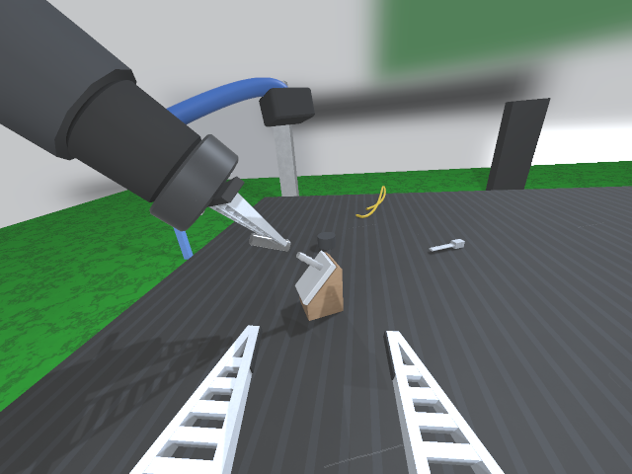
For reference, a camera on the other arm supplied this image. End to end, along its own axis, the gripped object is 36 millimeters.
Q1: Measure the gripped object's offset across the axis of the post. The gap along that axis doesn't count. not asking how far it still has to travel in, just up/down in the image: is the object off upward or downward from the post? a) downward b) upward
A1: b
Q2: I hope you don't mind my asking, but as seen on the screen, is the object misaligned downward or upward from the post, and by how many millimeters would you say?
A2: Upward, 2.8 mm
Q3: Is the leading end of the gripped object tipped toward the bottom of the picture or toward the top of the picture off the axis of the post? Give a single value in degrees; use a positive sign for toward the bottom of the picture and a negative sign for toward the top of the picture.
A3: -17
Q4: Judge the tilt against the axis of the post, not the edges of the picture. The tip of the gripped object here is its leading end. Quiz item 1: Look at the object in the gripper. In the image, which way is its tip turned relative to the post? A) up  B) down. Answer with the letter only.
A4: A
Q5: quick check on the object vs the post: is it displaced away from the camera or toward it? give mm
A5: away from the camera, 9.0 mm
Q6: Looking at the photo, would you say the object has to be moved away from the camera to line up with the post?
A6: No
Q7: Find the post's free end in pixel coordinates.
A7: (298, 254)
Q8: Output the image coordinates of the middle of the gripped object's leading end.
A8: (288, 245)
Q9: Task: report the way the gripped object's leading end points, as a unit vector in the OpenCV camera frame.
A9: [0.86, 0.18, 0.48]
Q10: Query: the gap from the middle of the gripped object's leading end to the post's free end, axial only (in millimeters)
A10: 9.2
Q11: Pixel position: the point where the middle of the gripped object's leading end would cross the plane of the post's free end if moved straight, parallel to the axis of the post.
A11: (295, 249)
